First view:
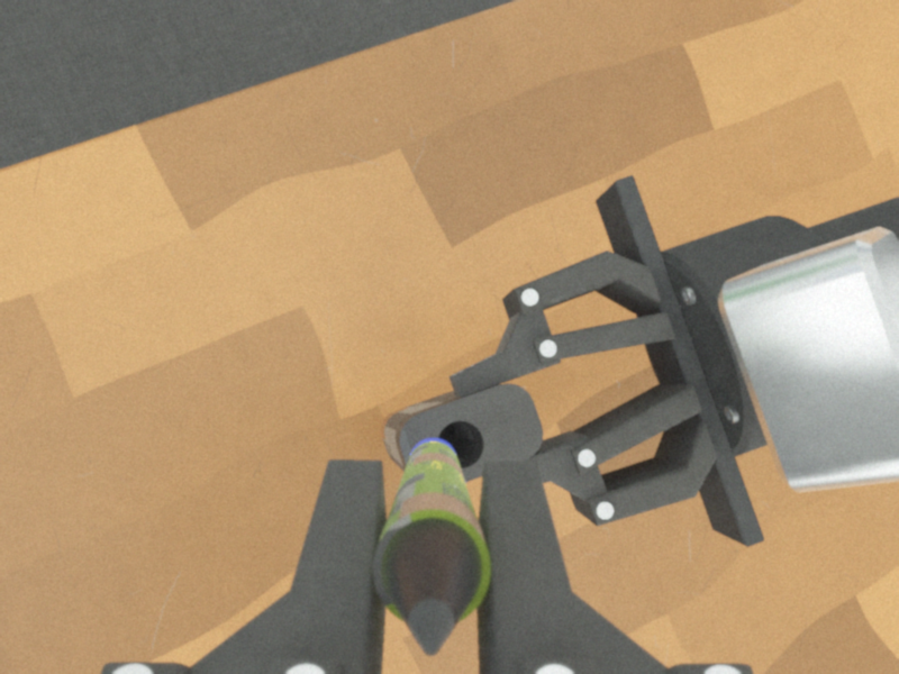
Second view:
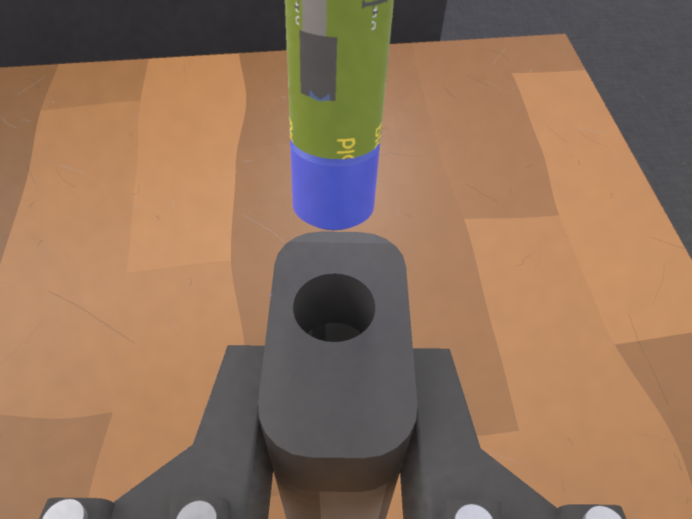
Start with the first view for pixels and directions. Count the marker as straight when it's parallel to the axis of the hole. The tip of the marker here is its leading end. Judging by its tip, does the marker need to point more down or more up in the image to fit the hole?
down
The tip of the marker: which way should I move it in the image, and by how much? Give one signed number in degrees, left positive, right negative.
7.8°
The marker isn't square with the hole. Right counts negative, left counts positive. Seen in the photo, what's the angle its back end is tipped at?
7.8°
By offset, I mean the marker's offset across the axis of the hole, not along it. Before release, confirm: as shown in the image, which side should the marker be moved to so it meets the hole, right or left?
Right
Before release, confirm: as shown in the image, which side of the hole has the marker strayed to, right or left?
Left
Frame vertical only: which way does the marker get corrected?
Toward the top
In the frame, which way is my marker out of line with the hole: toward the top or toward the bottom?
bottom
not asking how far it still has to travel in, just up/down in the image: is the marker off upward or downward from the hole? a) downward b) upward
a
